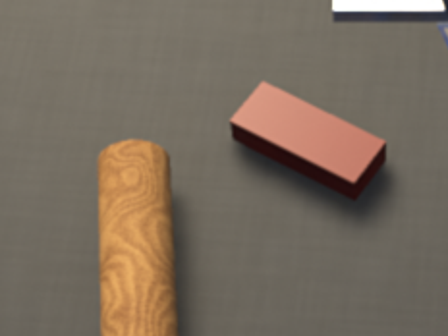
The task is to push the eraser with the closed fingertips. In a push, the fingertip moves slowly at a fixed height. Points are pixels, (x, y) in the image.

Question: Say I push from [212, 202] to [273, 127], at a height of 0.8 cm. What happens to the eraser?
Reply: It slides, and turns clockwise by about 25° (seen from above).
